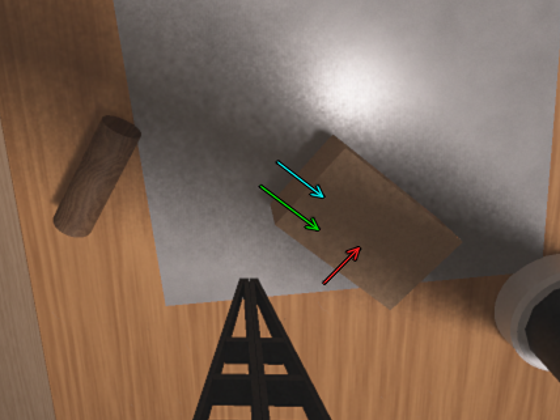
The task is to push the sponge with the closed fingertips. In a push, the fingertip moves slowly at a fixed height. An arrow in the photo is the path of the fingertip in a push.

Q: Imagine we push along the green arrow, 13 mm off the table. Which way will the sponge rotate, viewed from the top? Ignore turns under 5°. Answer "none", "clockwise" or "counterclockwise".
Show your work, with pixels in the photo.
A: The push goes from (260, 186) to (317, 229).
In the photo, it goes mostly right.
The center of mass is at (361, 222).
The push's line passes below the center of mass.
Pushing right, below the center of mass, turns it counterclockwise.
Answer: counterclockwise
